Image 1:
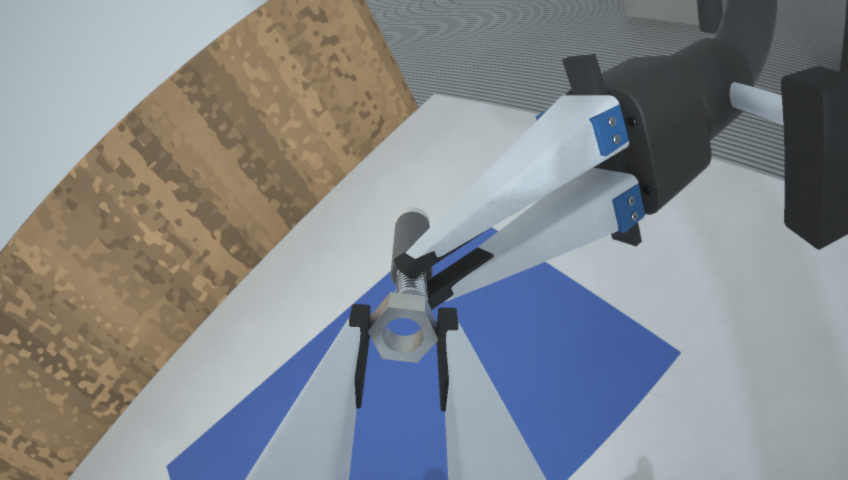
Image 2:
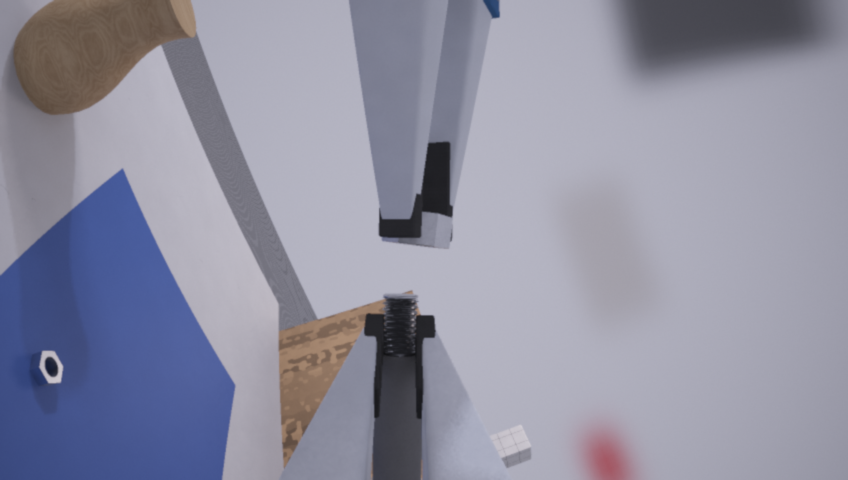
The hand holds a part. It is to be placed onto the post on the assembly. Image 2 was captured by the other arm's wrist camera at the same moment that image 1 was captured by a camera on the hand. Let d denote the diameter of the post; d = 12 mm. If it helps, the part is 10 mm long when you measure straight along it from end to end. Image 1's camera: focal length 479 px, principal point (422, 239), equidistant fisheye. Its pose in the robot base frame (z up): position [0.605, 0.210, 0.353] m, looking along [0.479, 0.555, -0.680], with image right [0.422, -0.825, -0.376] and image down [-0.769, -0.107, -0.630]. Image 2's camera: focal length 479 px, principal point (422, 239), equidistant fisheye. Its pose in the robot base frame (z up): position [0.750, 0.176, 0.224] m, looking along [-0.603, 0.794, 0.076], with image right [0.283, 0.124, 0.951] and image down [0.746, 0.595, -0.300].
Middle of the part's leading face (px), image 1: (404, 319)
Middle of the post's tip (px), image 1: (411, 301)
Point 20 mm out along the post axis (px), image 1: (410, 335)
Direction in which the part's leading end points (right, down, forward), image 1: [0.01, -0.36, 0.93]
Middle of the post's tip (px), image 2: (400, 294)
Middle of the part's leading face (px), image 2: (415, 245)
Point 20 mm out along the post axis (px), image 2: (402, 232)
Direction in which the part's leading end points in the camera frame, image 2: [-0.12, 0.99, -0.03]
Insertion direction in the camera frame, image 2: [-0.03, 1.00, -0.04]
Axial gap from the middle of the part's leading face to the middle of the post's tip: 16.1 mm
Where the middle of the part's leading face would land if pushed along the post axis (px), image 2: (413, 294)
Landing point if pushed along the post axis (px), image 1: (405, 293)

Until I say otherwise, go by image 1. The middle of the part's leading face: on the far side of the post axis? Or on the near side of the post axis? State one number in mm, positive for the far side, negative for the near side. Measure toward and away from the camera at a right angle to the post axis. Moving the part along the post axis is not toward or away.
-3.6

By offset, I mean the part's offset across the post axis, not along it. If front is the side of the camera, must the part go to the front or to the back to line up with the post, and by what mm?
To the back, 3.6 mm.

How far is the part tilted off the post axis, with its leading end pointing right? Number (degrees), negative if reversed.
+1

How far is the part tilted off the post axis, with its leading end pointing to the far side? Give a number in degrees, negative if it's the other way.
+5

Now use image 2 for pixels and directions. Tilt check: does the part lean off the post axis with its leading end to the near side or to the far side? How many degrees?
Far side, 1 degree
